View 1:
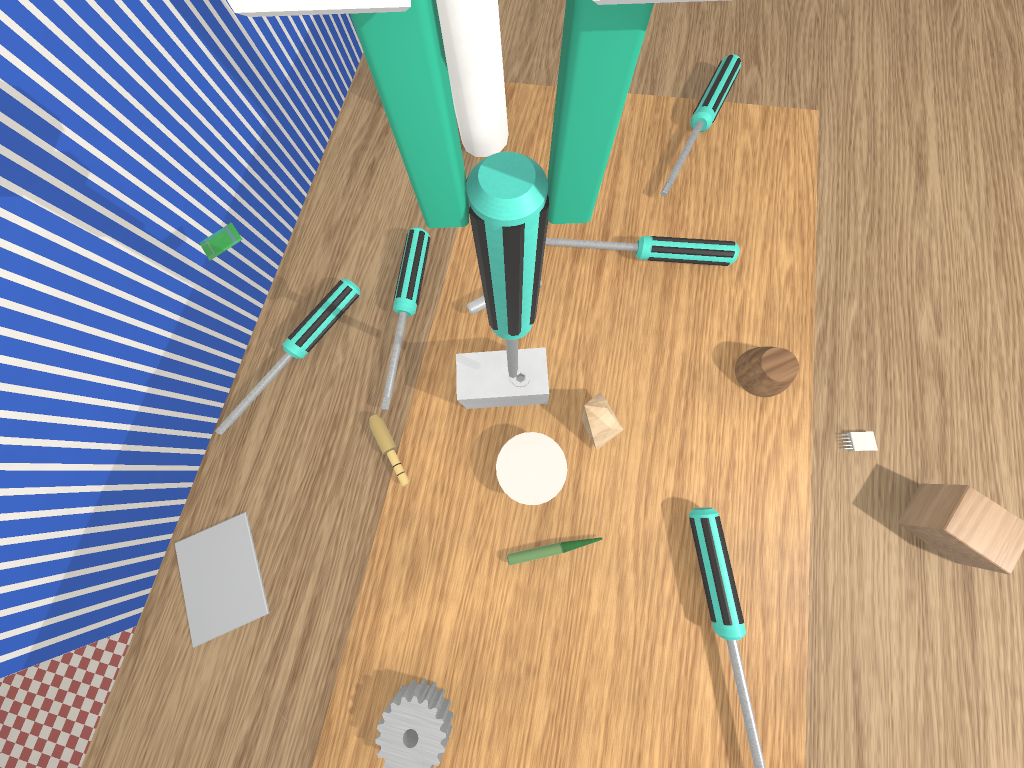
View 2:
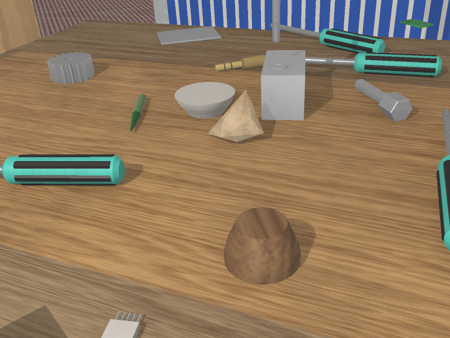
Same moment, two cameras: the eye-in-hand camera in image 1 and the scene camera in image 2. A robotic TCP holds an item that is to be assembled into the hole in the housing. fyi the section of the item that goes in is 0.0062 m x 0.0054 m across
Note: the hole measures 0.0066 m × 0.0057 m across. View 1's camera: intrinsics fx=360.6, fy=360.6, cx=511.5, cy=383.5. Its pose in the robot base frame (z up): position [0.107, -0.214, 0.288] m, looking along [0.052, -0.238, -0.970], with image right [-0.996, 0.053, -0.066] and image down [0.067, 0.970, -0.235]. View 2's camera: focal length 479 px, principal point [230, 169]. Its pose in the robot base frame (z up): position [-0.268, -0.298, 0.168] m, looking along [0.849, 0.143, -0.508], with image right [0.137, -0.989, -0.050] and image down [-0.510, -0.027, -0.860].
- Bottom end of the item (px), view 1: [513, 373]
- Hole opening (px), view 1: [520, 377]
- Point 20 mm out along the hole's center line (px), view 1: [519, 369]
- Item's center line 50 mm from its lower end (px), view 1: [512, 348]
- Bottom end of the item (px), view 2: [276, 41]
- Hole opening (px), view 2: [278, 65]
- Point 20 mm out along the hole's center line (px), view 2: [278, 40]
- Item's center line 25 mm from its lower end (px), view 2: [276, 9]
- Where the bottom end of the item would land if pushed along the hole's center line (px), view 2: [276, 63]
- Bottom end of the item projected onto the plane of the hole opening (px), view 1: [514, 380]

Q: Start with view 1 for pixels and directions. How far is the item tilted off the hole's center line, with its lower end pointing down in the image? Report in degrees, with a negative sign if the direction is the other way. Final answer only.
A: 0

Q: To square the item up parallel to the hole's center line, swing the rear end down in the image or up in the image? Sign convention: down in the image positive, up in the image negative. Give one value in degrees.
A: 0

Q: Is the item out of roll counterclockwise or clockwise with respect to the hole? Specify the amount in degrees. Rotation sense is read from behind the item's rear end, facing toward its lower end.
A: Hard to tell from this view: somewhere between 13° clockwise and 15° counterclockwise. A closer look or another angle would help.

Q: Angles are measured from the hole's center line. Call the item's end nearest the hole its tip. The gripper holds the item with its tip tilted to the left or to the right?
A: The tip is tilted to the left.

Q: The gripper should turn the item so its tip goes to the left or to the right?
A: So the tip goes to the right.

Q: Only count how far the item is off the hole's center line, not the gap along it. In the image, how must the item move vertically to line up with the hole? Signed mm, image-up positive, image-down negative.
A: +2 mm

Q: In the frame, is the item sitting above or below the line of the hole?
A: Below

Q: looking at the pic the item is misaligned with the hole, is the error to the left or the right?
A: to the left

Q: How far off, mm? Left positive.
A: 4 mm

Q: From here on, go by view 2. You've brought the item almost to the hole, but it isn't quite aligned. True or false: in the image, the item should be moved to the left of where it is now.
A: False
